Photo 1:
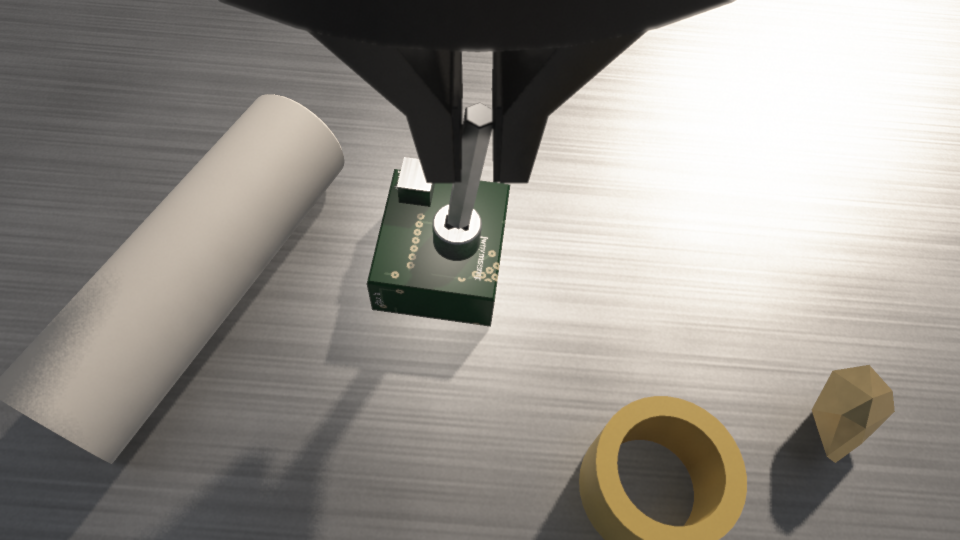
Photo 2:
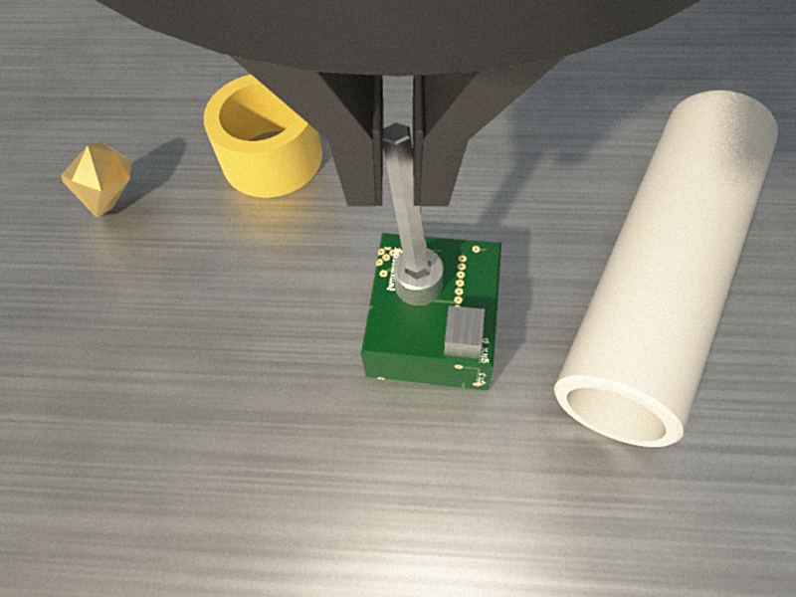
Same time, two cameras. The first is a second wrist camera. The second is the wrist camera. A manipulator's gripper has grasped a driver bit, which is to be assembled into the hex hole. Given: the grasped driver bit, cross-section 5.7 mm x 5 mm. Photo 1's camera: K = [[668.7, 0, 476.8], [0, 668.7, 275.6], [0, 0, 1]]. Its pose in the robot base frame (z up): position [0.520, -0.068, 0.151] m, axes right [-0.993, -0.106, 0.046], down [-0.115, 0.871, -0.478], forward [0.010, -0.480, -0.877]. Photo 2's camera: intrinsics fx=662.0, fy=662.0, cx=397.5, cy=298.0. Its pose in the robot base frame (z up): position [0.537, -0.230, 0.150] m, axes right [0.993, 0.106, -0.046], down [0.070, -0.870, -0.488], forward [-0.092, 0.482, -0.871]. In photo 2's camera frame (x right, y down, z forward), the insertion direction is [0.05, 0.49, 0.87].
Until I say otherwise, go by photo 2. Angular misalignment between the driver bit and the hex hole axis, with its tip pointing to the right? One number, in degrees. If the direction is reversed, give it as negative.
4

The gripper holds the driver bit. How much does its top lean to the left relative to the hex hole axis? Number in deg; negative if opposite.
4

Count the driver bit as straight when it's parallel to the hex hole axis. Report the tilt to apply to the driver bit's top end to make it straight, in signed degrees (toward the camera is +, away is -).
+5°

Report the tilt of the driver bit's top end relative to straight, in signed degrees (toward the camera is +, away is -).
-5°

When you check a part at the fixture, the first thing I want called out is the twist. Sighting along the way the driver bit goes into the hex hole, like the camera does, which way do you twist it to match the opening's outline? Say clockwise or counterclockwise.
clockwise

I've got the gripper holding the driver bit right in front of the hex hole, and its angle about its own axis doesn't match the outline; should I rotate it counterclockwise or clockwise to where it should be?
Rotate it 8° clockwise.

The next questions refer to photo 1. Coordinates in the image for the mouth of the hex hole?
(457, 222)

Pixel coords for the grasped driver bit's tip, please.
(458, 218)

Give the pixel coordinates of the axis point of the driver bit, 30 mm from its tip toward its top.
(474, 142)

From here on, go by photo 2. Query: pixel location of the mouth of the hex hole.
(418, 267)

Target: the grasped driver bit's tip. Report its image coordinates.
(416, 263)

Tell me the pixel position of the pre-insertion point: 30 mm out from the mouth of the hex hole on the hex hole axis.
(415, 181)

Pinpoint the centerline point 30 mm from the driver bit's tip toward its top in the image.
(401, 166)

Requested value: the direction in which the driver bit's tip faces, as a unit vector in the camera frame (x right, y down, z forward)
[0.12, 0.56, 0.82]

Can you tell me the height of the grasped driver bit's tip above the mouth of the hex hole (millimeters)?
1.6 mm

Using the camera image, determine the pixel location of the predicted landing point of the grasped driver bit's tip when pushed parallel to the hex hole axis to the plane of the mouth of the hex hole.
(417, 266)

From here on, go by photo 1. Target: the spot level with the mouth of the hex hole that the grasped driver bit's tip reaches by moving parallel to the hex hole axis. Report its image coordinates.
(458, 222)
